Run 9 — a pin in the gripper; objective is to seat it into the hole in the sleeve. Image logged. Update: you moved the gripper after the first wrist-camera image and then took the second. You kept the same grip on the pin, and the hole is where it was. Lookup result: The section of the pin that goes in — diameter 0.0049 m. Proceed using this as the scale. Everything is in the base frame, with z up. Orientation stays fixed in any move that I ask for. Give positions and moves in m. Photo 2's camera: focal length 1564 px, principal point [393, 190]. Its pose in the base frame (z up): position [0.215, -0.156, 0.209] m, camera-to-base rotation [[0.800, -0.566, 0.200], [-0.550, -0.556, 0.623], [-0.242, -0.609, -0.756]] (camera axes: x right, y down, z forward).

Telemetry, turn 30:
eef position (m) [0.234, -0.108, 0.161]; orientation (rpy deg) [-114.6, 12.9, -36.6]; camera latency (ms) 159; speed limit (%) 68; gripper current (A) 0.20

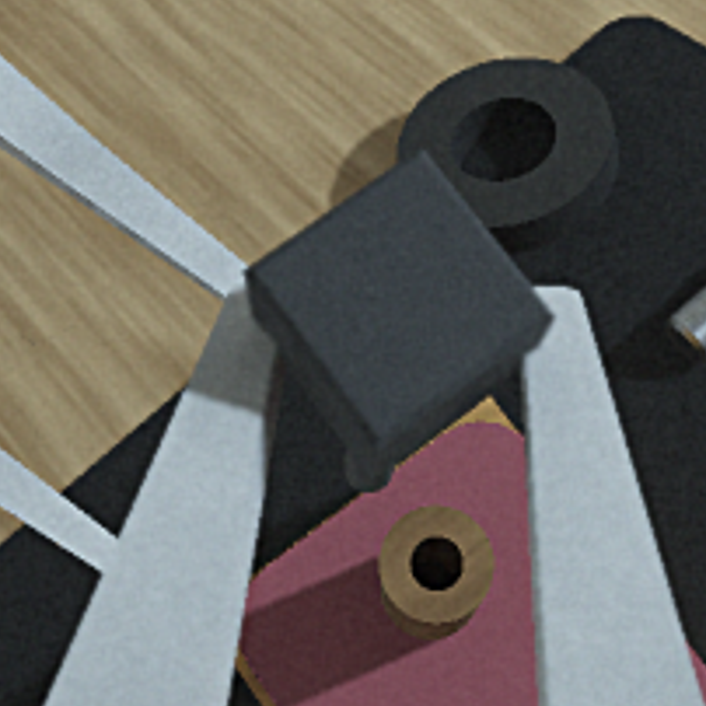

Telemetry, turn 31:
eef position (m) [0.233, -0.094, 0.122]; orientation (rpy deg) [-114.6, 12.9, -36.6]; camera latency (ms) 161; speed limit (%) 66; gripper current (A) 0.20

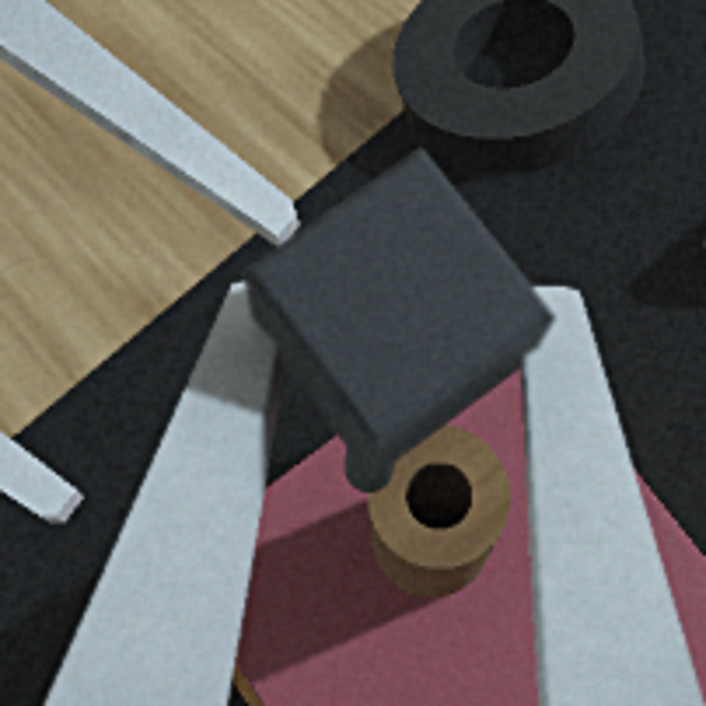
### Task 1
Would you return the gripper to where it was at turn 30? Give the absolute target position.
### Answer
[0.234, -0.108, 0.161]
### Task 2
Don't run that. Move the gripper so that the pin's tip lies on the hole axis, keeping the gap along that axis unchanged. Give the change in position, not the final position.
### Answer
[0.004, -0.006, -0.002]
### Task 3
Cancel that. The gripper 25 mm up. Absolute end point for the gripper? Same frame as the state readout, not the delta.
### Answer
[0.233, -0.094, 0.147]
